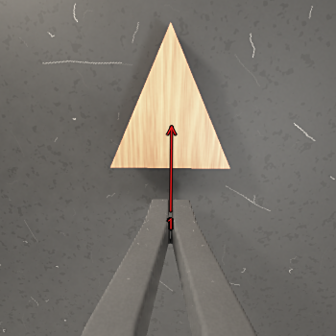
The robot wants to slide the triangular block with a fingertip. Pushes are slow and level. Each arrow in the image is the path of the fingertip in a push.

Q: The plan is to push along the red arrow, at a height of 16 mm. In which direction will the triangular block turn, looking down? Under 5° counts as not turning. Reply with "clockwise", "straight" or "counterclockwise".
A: straight

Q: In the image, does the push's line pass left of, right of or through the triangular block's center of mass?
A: Through it

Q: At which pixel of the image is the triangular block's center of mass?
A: [170, 120]
